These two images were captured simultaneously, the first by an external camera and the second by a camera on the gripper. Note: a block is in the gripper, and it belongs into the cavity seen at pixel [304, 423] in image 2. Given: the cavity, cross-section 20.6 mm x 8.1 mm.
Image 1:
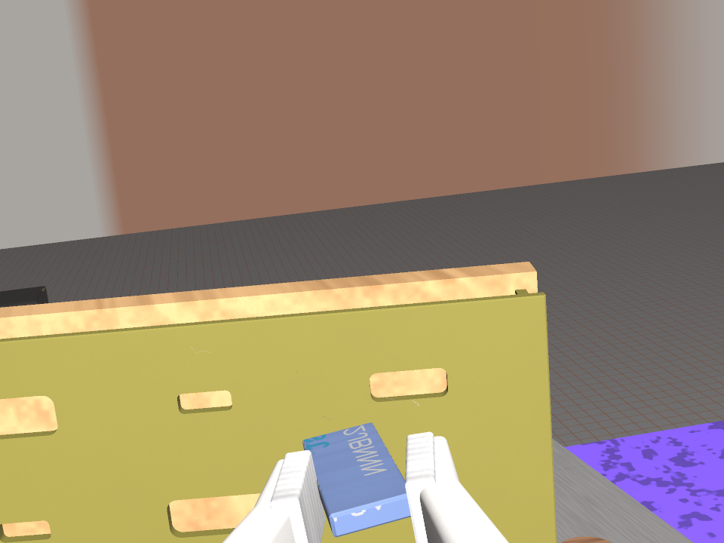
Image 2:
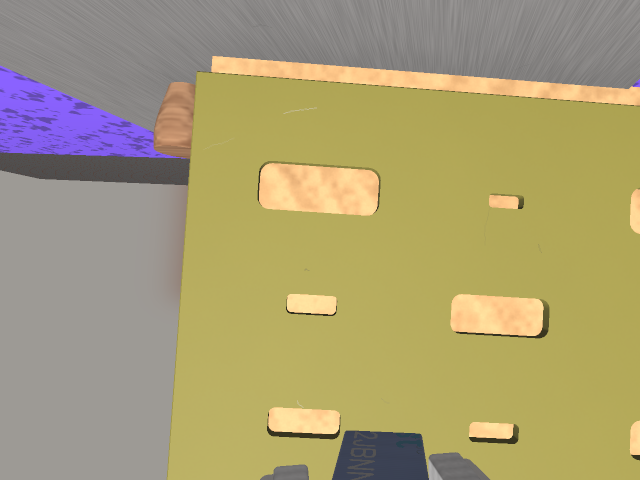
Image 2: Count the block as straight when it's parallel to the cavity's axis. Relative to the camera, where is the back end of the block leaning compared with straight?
Toward the camera
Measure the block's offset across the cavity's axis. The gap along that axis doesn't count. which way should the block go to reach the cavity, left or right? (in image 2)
left
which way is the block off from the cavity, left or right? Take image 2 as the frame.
right
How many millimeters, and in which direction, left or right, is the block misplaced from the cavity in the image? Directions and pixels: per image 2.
19.2 mm, right
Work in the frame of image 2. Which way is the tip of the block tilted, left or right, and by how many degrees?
Right, 11.4 degrees
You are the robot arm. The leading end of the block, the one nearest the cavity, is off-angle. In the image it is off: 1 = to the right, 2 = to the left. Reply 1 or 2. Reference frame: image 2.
1
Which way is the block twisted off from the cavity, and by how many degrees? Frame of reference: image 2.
Counterclockwise, 5.5°
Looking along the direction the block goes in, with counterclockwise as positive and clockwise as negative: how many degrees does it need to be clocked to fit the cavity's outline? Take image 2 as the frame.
-5.5°
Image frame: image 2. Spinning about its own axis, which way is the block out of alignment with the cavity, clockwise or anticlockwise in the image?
It's out anticlockwise.
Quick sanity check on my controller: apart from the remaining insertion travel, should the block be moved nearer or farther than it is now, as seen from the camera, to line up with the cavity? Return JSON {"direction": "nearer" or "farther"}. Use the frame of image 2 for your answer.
{"direction": "farther"}
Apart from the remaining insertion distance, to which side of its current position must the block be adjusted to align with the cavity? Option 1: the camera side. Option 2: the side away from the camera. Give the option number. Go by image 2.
2
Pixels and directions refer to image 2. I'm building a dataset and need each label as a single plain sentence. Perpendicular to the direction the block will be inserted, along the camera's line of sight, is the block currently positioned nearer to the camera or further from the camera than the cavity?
It is positioned nearer to the camera.
